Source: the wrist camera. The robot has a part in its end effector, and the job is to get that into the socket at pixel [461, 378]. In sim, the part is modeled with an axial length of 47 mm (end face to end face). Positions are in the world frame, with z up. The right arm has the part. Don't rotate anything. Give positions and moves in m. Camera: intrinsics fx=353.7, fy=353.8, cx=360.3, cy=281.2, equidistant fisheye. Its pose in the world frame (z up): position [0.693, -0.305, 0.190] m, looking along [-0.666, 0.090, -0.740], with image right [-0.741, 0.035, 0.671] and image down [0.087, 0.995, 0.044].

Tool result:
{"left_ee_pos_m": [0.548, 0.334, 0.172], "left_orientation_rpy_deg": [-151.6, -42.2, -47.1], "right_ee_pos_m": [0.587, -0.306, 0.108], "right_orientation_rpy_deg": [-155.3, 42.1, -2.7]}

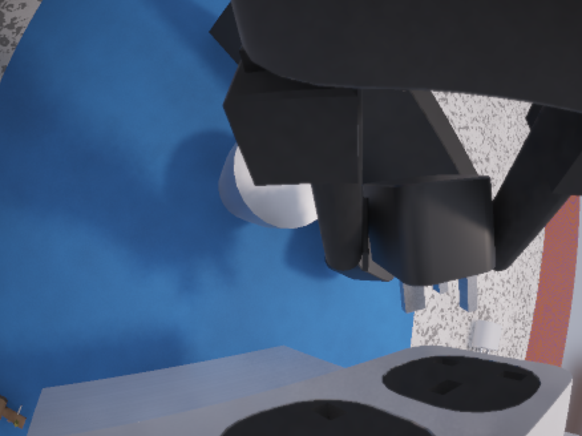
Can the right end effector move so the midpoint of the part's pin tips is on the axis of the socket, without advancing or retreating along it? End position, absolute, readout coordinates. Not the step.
[0.616, -0.306, 0.140]
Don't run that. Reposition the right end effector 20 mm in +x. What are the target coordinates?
[0.607, -0.306, 0.108]
